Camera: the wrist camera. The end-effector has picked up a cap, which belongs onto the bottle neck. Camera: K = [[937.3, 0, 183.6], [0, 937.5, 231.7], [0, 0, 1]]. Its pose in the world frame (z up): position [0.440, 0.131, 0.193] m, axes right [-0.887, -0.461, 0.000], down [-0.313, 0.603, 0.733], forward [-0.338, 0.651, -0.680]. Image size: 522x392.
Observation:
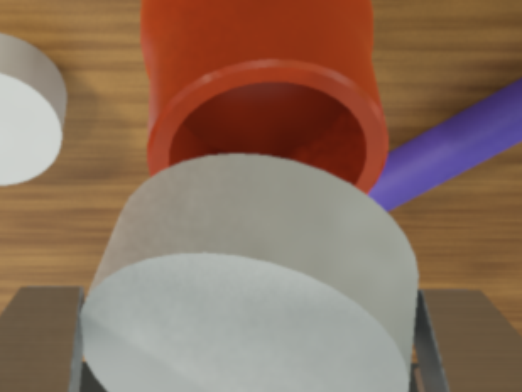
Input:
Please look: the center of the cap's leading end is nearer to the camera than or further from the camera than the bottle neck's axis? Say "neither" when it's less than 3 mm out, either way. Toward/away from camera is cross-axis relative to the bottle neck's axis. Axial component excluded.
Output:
neither
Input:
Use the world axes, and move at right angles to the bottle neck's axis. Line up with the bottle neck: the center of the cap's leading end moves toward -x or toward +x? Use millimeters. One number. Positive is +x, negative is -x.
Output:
-3
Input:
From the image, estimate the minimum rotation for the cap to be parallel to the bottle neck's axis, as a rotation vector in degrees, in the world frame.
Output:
[6, -12, 0]
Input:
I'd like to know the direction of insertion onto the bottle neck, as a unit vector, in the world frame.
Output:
[0.00, 0.00, -1.00]
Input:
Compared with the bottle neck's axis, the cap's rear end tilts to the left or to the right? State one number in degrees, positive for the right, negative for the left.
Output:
-13
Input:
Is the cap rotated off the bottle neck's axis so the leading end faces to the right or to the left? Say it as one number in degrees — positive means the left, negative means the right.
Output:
-13
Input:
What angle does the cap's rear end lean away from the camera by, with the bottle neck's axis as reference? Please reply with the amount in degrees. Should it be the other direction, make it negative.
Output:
-2
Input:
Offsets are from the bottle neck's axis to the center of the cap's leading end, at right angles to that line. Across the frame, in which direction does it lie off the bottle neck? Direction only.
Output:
left
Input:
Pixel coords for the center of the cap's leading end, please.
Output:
(262, 268)
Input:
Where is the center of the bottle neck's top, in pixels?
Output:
(267, 160)
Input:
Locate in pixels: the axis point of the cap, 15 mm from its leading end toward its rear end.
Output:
(238, 365)
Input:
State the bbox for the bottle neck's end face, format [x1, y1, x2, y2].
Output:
[151, 66, 383, 238]
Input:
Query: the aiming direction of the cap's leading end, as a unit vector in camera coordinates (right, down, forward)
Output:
[0.24, -0.70, 0.67]
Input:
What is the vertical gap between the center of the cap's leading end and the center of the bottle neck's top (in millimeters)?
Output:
21 mm
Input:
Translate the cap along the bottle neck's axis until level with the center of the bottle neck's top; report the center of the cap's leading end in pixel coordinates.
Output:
(253, 151)
